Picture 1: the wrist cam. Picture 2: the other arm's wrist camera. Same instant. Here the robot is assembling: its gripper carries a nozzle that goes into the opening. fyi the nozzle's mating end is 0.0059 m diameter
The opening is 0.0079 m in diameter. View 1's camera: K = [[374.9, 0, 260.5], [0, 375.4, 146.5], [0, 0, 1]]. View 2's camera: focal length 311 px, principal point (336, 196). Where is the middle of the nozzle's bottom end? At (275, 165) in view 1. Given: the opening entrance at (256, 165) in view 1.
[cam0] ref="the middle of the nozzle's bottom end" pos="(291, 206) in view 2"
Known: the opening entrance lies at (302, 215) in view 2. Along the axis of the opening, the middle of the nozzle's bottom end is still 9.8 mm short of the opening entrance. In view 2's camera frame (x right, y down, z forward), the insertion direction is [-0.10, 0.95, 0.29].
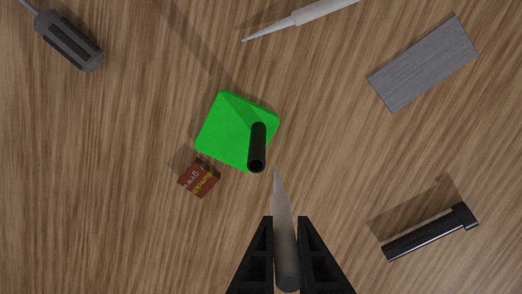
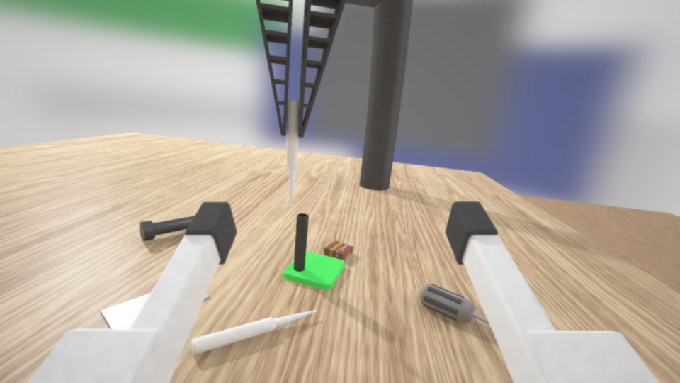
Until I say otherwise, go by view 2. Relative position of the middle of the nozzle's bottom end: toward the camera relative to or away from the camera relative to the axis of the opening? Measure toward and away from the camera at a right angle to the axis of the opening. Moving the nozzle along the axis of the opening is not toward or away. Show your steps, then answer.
View 2: tip at (291, 206), opening at (302, 215)
View 1: tip at (275, 165), opening at (256, 165)
Let g be the gap along the axis, d the offset away from view 2's camera, and s the offset to the right in view 2
s ≈ -10.5 mm
In view 2 it looks 6.9 mm out along the axis: 0.94 g + 0.35 d + 0.01 s = 6.9
In view 1 it looks -0.9 mm out along the axis: 0.48 g + 0.88 d + 0.01 s = -0.9
Solving: g = 9.8 mm, d = -6.2 mm
=> Toward

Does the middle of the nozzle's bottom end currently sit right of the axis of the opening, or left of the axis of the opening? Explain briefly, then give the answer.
Tip at (291, 206), opening at (302, 215)
Gap along the axis ≈ 9.8 mm
Pushed straight in, it lands at (290, 217)
Its miss has a component of 12.0 px left
Scale that way ≈ 1.14 px/mm
Offset = 12.0 / 1.14 = 10.5 mm
=> Left

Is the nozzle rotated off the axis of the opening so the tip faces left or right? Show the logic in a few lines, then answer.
Tip at (291, 206)
50 mm back along its center line: (292, 148)
If it were straight, that would be at (294, 148)
The difference has a component of 2.3 px left
At about 1.25 px/mm, that's 2.3 / 1.25 = 1.8 mm
Its rear end leans asin(1.8 / 50) = 2° that way, so its tip points right
=> Right

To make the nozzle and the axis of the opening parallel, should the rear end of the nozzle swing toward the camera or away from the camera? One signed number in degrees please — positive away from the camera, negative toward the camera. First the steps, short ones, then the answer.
If it were straight, the nozzle would be seen about 71° from end-on
It's seen about 69° from end-on
Its rear end leans 71 - 69 = 2° toward the camera, so its tip points away from the camera
=> 2
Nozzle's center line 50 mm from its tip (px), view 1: (281, 218)
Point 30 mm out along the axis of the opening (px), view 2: (305, 182)
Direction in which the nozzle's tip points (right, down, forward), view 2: [-0.06, 0.94, 0.33]
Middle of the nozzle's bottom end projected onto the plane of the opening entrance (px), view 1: (275, 156)
